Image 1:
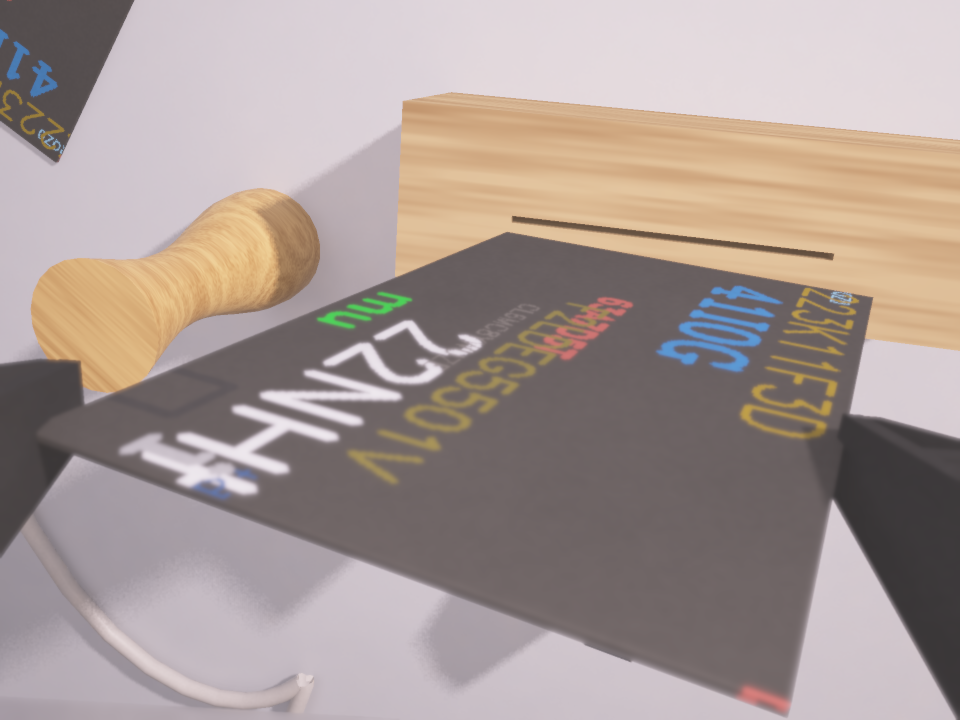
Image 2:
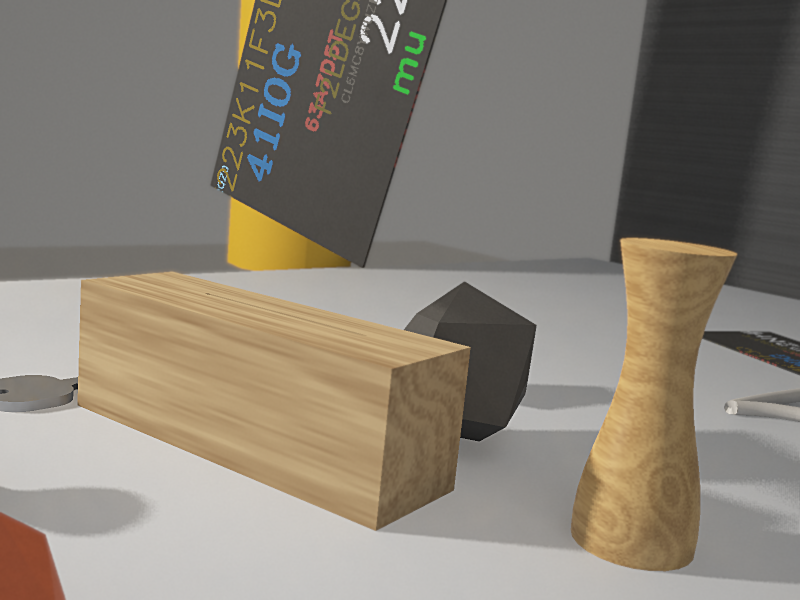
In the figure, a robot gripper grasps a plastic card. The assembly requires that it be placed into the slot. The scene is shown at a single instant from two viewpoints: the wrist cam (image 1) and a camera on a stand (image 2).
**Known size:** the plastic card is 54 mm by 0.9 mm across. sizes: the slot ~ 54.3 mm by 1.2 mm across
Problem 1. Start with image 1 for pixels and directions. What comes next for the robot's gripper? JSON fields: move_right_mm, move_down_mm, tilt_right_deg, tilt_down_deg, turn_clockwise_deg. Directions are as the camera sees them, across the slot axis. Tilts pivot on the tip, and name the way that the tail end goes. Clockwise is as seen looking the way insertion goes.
{"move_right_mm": -1.1, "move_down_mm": 0.5, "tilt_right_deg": 14, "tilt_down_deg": 1, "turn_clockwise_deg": 0}

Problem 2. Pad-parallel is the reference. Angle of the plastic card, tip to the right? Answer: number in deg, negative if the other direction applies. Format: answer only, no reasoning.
26
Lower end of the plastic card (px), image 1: (674, 264)
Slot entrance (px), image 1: (667, 237)
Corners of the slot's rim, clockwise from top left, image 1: (517, 216), (827, 252), (826, 259), (517, 223)
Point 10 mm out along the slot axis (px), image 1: (667, 249)
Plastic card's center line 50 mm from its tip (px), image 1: (548, 367)
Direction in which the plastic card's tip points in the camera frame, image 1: [0.44, -0.30, 0.85]
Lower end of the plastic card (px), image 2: (282, 224)
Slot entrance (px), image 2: (280, 313)
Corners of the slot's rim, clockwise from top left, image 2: (208, 294), (211, 294), (363, 334), (360, 335)
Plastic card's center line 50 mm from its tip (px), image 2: (338, 21)
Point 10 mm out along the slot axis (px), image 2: (283, 274)
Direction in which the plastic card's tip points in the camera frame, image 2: [-0.30, 0.90, 0.31]
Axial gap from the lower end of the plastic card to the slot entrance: 22.3 mm
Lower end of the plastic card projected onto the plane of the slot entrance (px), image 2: (276, 312)
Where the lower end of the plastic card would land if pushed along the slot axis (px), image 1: (674, 234)
